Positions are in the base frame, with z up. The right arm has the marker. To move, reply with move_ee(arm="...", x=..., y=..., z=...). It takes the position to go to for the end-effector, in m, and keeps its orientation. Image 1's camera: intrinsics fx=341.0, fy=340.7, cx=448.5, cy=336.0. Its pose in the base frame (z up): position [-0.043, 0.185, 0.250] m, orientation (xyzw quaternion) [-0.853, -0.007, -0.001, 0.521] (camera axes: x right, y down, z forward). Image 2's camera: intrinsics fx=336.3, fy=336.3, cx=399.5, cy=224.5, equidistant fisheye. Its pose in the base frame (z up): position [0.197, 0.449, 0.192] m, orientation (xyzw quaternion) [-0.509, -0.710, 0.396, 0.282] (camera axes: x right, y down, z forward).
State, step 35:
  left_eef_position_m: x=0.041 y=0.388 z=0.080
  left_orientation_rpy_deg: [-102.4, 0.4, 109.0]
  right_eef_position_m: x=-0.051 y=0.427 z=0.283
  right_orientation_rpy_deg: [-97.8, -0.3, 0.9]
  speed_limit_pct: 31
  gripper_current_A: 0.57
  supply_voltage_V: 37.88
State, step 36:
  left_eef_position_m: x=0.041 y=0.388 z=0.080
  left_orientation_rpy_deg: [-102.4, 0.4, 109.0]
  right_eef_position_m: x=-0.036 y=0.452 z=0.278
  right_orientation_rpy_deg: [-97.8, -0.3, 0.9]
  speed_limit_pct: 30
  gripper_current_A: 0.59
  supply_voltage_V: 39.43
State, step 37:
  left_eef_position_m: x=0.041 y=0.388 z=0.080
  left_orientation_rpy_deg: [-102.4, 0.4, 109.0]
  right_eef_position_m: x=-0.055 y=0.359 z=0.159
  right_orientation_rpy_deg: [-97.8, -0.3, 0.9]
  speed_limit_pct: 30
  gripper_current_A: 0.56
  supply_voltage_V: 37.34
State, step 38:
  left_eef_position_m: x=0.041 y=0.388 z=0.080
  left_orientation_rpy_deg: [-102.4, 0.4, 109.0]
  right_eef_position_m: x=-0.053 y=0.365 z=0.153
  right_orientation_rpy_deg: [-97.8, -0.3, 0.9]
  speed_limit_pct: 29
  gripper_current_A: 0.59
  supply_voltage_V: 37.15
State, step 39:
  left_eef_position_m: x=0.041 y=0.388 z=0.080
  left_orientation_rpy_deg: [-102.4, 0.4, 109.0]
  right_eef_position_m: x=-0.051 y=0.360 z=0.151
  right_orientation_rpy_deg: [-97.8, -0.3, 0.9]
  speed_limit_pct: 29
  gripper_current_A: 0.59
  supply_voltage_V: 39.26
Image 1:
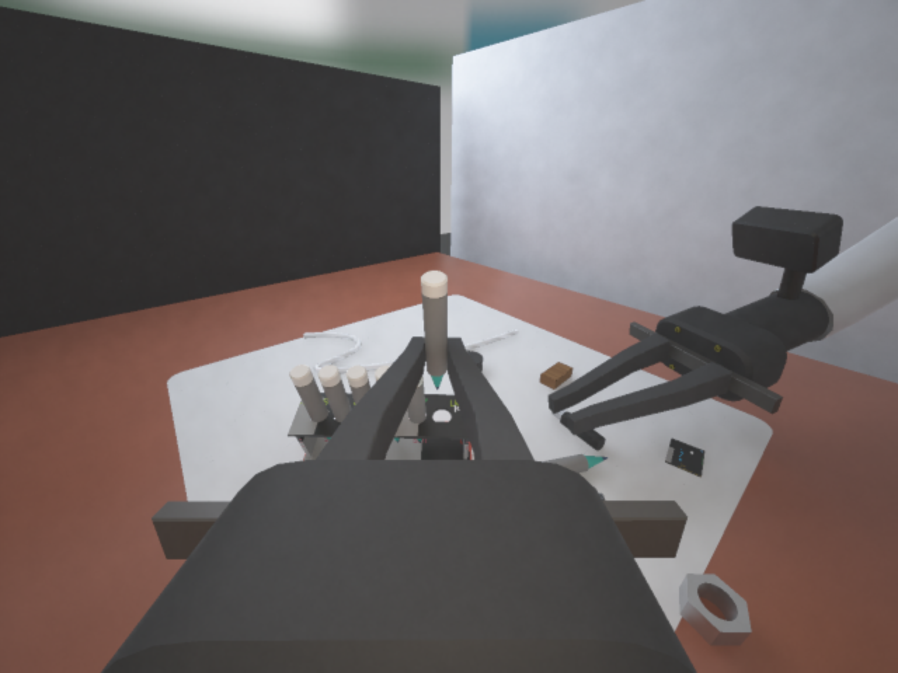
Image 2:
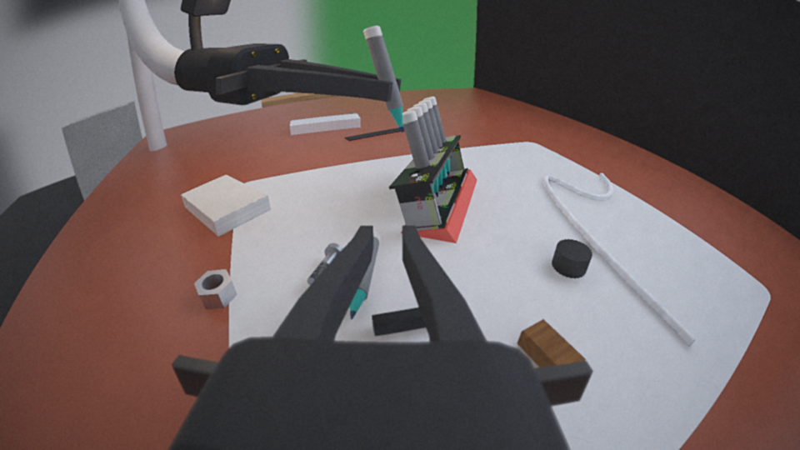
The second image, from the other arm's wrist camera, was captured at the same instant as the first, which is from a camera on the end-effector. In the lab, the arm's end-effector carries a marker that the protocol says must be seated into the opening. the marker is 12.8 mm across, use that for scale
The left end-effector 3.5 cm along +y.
move_ee(arm="left", x=0.041, y=0.423, z=0.080)
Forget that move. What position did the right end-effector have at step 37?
x=-0.055 y=0.359 z=0.159
